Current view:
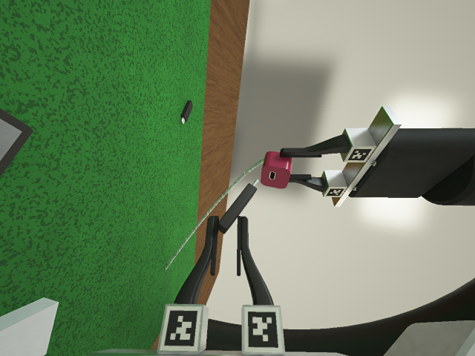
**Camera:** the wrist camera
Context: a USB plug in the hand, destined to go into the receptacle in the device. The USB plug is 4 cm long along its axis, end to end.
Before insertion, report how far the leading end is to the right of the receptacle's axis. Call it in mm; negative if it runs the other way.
-10.2

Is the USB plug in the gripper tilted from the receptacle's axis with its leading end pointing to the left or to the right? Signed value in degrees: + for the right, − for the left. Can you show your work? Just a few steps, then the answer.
Leading end at (256, 182)
30 mm back along its center line: (230, 216)
If it were straight, that would be at (246, 222)
The difference has a component of 16.4 px to the left
At about 1.67 px/mm, that's 16.4 / 1.67 = 9.8 mm
Its back end leans asin(9.8 / 30) = 19° that way, so its leading end points to the right
So: 19

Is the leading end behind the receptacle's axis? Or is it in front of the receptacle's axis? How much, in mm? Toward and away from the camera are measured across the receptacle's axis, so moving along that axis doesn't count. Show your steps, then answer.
Leading end at (256, 182), receptacle at (272, 175)
Gap along the axis ≈ 24.9 mm
Pushed straight in, it lands at (263, 155)
Its miss has a component of 17.3 px toward the viewer
Scale that way ≈ 0.83 px/mm
Offset = 17.3 / 0.83 = 20.8 mm
So: in front, 20.8 mm

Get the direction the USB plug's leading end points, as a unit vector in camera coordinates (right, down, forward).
[0.56, -0.67, 0.50]
